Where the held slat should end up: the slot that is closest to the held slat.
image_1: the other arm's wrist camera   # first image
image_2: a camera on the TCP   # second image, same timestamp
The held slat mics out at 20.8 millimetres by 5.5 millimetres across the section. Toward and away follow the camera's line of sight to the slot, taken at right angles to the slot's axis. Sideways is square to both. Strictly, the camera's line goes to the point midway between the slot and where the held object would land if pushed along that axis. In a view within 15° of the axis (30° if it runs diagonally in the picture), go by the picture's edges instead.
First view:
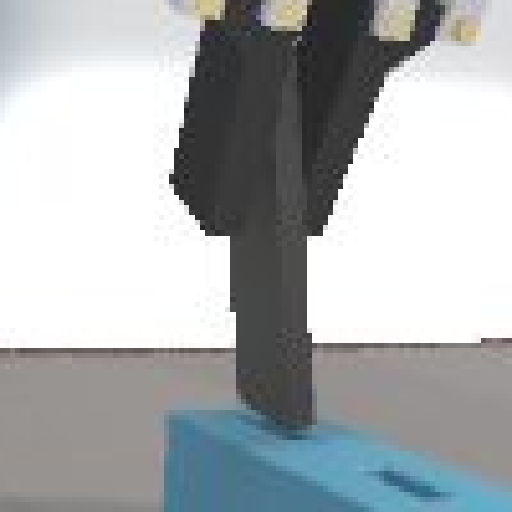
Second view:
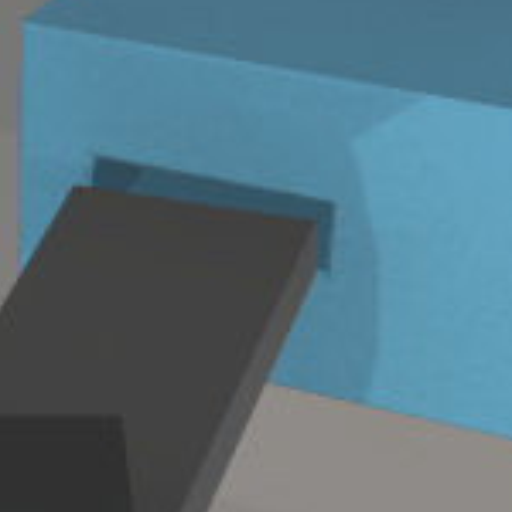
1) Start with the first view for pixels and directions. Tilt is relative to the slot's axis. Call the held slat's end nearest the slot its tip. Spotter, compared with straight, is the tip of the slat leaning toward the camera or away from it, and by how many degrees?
Away from the camera, 10°
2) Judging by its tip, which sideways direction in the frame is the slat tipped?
Right
